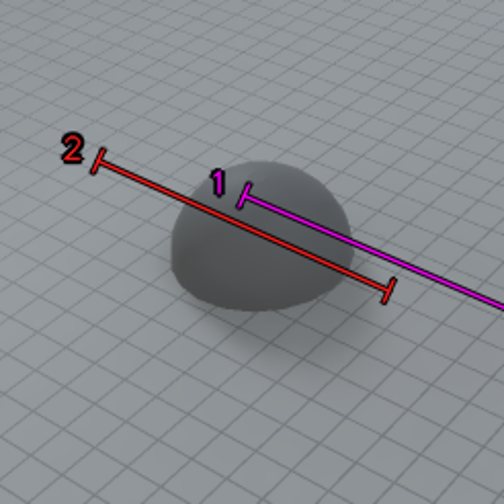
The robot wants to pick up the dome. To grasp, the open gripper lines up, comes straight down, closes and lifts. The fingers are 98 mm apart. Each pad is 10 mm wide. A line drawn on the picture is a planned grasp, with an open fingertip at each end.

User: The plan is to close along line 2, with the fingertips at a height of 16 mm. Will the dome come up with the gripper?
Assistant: No
